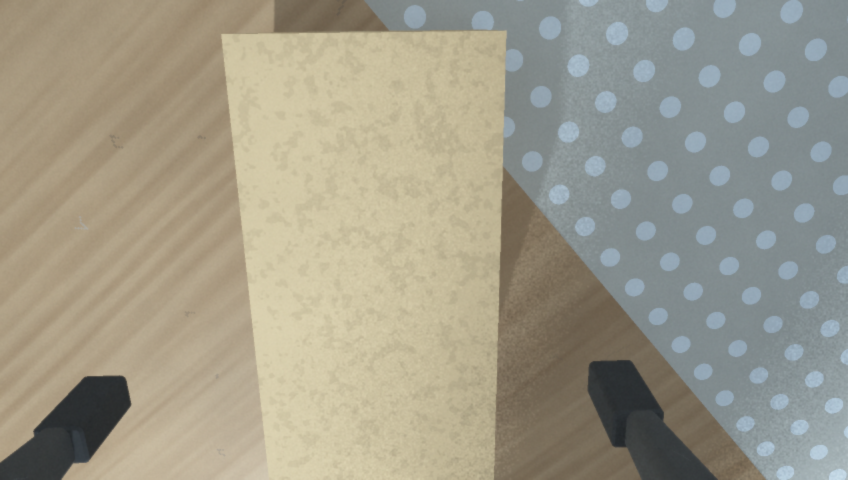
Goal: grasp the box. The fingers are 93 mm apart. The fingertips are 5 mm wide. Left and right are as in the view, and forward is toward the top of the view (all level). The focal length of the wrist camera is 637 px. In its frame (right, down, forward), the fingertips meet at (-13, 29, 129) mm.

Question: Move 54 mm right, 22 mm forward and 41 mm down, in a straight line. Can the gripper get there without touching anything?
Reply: No.

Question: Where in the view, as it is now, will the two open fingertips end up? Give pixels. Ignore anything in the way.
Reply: (399, 226) and (768, 214)
